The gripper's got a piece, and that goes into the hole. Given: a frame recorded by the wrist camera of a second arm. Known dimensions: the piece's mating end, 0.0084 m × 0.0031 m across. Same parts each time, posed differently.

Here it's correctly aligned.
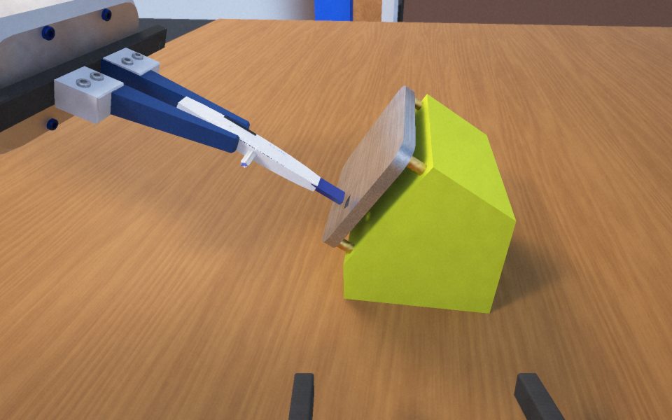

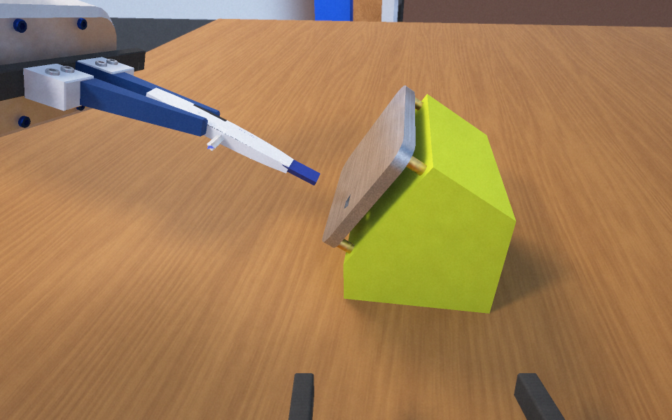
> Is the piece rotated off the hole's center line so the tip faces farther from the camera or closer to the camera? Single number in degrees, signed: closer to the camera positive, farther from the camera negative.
+6

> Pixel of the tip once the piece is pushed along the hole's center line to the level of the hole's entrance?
x=349, y=199

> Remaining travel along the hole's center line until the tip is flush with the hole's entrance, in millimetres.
17.4 mm

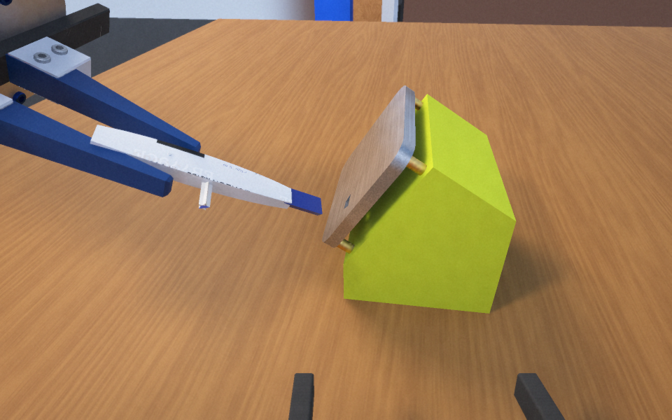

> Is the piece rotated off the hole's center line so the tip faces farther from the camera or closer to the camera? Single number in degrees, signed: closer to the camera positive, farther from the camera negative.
-18

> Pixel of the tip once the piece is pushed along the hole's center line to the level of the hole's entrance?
x=347, y=224

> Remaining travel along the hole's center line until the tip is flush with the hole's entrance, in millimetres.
13.4 mm

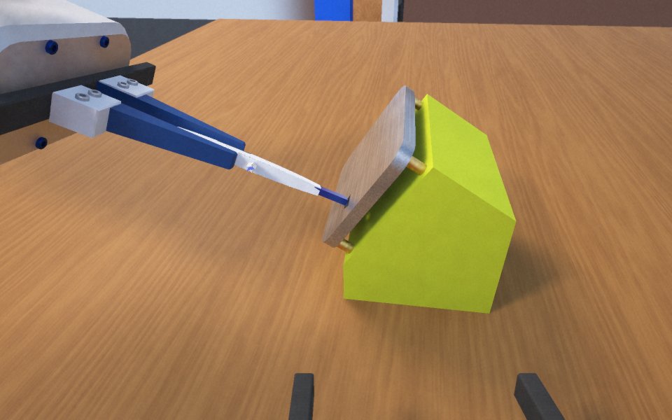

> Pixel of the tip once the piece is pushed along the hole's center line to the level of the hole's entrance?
x=346, y=201

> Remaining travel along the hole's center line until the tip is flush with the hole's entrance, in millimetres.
0.4 mm
